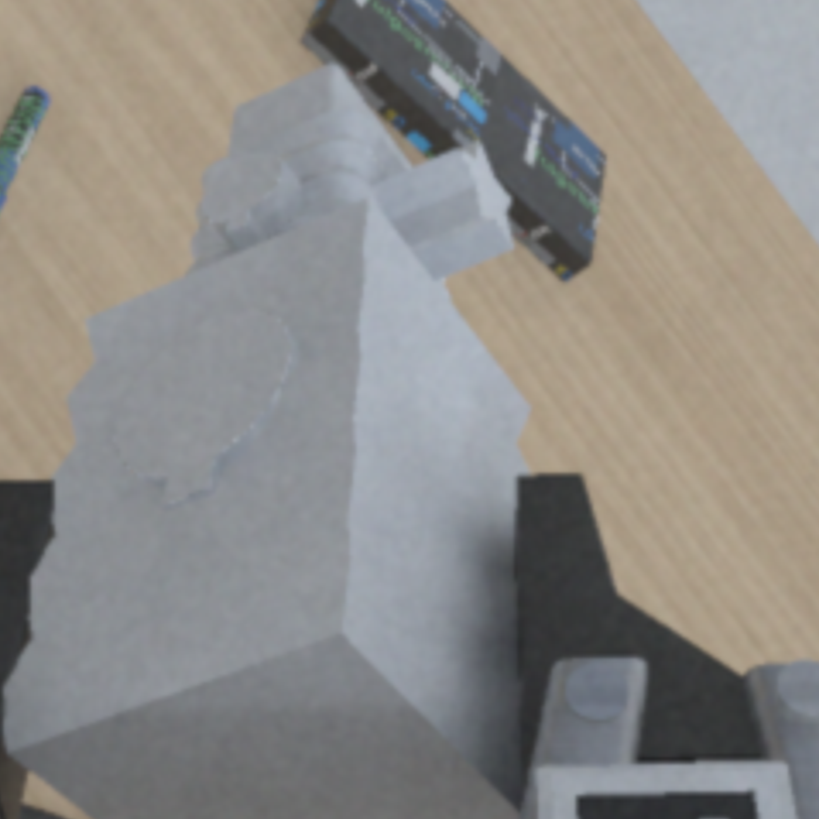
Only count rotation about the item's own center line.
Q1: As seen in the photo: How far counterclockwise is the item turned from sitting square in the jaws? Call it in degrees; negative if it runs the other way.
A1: +29
